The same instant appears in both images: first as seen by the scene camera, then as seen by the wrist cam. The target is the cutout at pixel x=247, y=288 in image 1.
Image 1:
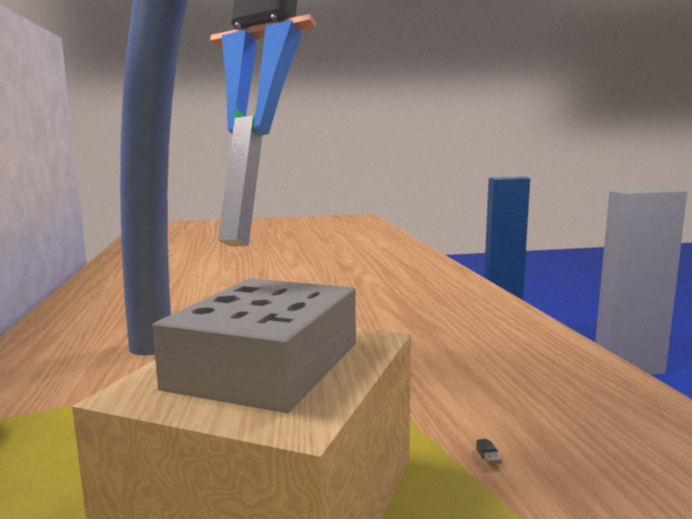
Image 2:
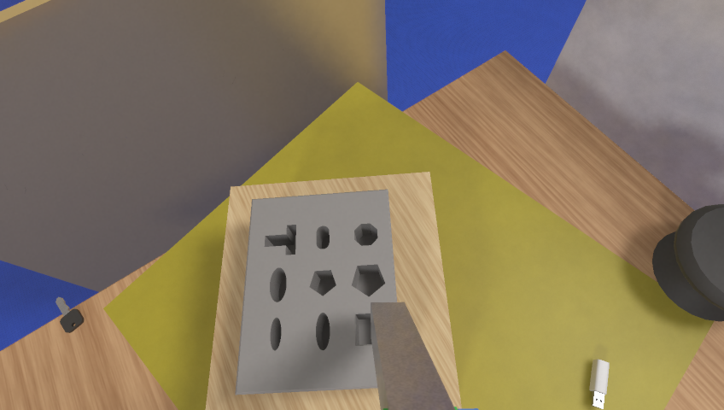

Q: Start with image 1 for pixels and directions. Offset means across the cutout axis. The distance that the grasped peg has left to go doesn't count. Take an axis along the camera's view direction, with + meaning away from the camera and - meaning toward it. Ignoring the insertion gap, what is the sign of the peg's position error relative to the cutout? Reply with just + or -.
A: +

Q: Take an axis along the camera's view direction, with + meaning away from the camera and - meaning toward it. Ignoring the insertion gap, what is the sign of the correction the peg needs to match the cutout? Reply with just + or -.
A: -

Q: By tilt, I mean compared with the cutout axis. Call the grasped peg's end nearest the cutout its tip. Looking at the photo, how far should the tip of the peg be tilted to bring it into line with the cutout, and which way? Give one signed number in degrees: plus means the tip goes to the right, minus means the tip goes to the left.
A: 9.9°

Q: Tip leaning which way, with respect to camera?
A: Toward the camera.

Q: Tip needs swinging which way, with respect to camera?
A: Away from the camera.

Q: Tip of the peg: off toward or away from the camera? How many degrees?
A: Toward, 25.7°

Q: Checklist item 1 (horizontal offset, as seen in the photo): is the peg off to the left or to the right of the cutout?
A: Left

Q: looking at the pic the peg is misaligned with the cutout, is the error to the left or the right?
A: to the left
